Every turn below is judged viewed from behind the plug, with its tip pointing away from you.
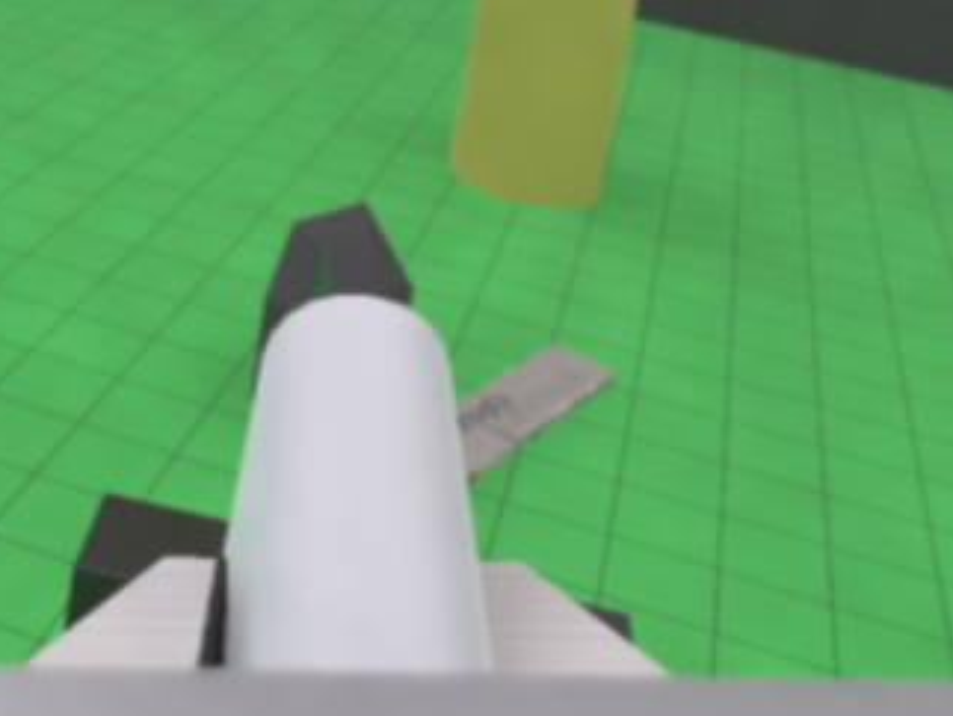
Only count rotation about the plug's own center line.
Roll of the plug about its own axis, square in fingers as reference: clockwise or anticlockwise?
clockwise

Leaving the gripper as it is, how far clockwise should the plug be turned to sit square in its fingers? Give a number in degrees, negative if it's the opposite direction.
-11.3
